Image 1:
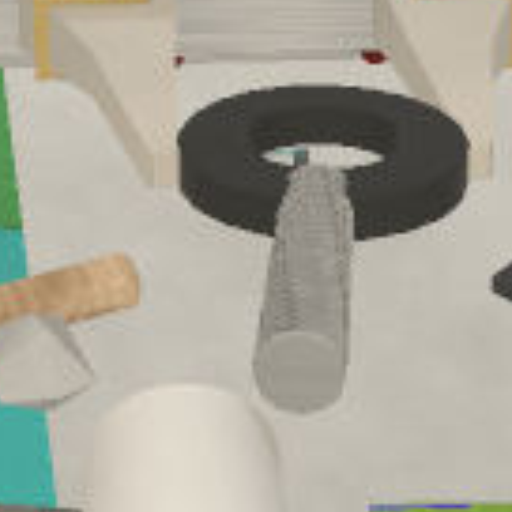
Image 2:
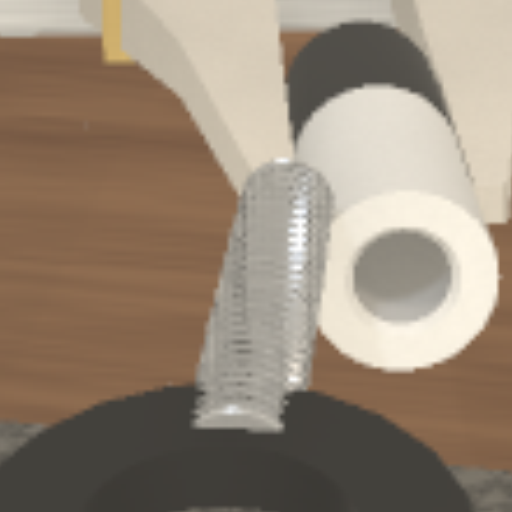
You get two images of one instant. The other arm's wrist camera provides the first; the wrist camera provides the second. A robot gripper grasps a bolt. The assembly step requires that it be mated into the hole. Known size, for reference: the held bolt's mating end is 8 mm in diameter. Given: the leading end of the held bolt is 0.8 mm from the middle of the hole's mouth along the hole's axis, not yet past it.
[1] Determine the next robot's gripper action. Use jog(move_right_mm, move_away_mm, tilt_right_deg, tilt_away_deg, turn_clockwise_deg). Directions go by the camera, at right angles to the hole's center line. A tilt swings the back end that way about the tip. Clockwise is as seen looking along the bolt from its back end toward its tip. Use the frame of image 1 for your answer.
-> jog(-10.2, 7.5, -8, -6, 0)
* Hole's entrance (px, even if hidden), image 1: (182, 463)
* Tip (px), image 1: (299, 373)
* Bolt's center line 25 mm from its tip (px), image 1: (313, 237)
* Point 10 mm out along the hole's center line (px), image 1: (181, 388)
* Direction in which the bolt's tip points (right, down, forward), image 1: [-0.09, 0.27, -0.96]
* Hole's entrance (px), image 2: (403, 281)
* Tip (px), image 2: (287, 199)
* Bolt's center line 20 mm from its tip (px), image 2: (261, 335)
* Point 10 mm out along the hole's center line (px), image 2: (416, 338)
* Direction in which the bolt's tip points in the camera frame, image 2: [0.08, -0.31, 0.95]
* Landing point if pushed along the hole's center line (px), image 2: (287, 195)
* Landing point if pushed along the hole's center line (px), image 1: (299, 379)
